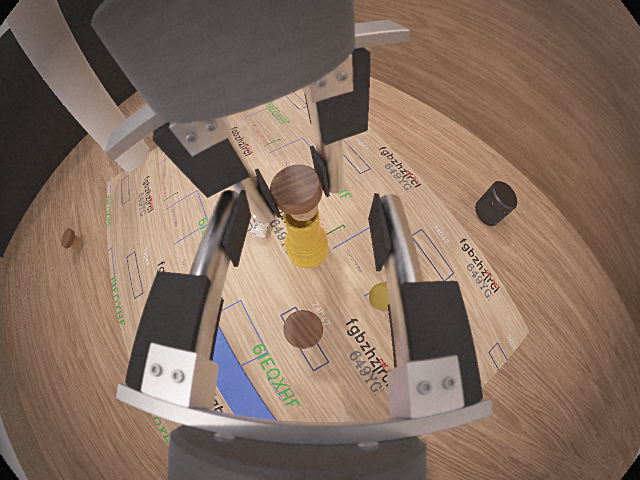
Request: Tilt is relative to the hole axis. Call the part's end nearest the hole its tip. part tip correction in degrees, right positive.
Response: -6

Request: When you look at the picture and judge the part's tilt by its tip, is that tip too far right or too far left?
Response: The tip is too far right.

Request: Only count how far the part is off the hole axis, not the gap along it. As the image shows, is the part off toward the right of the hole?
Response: Yes
